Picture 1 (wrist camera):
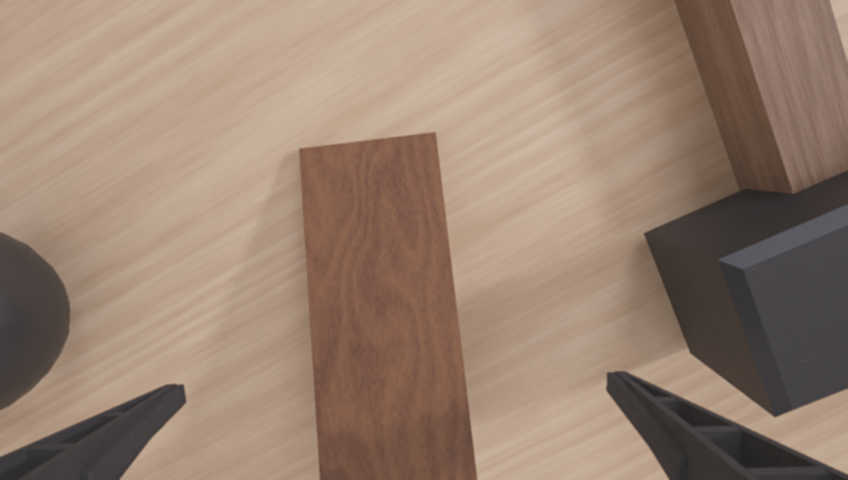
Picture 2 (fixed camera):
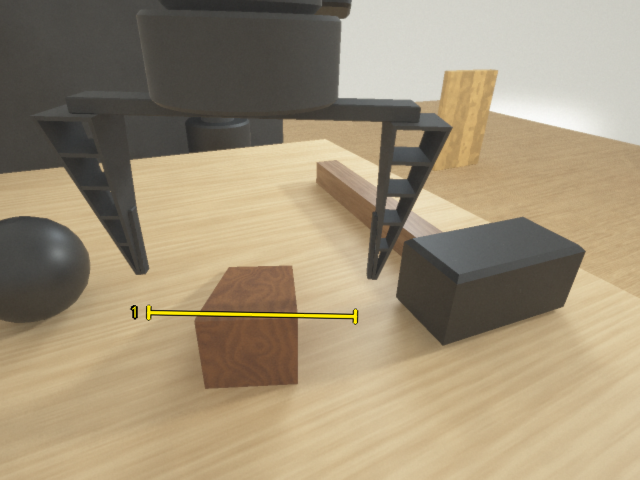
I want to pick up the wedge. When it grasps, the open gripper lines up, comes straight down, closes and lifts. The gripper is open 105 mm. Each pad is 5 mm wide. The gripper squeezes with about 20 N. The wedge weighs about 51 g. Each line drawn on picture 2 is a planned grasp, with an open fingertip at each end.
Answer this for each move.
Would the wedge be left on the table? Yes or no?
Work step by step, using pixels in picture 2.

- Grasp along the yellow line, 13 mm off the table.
Open fingertips: (148, 312) and (355, 316)
Way in: clear.
The fingers overlap it by 15 mm from their tips.
Width at the pads: 41 mm
Once gripped, the pads press on it about 5° from head-on.
Weight: about 51 g
Center of mass: (254, 314), 1 mm horizontally from the middle of where it's gripped
The pads can hold that.
Answer: No
